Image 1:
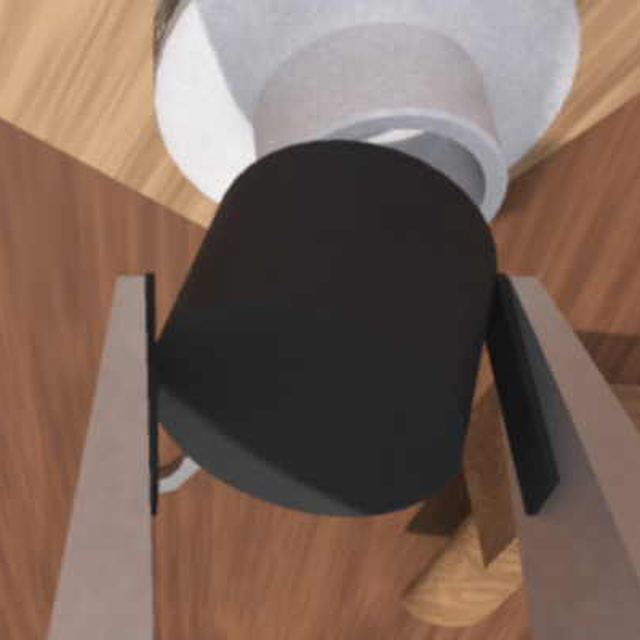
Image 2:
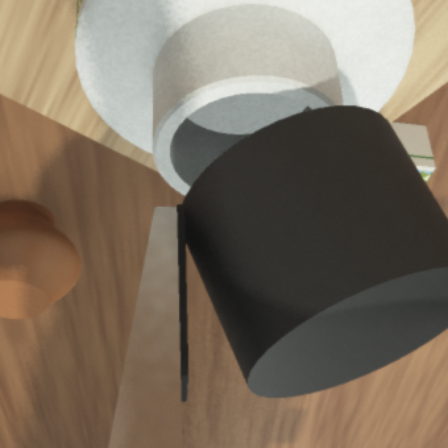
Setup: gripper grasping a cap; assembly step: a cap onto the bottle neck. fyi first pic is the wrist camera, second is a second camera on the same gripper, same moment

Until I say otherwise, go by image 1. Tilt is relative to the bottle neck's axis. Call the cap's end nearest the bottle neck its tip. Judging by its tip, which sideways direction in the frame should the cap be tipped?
Left

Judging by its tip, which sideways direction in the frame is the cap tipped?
Right

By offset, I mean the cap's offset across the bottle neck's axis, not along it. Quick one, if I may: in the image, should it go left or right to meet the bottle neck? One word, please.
right

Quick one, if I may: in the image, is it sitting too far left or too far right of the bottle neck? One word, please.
left

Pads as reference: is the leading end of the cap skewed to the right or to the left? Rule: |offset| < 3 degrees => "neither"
Right

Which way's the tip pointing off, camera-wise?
Away from the camera.

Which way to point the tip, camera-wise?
Toward the camera.

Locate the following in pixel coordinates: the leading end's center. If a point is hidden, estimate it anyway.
[350, 255]

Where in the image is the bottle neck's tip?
[383, 203]

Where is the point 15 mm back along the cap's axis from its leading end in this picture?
[322, 343]

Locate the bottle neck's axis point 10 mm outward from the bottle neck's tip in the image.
[395, 266]

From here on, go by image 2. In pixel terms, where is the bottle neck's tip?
[249, 151]

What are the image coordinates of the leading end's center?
[285, 183]

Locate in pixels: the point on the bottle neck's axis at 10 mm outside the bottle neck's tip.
[253, 203]

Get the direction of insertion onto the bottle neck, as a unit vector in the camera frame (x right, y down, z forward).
[0.00, -0.83, 0.56]

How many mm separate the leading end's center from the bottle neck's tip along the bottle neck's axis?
7 mm

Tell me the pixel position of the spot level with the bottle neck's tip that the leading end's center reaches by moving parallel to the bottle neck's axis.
[281, 146]

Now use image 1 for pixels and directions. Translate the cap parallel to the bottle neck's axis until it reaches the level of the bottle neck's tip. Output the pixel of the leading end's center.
[343, 209]
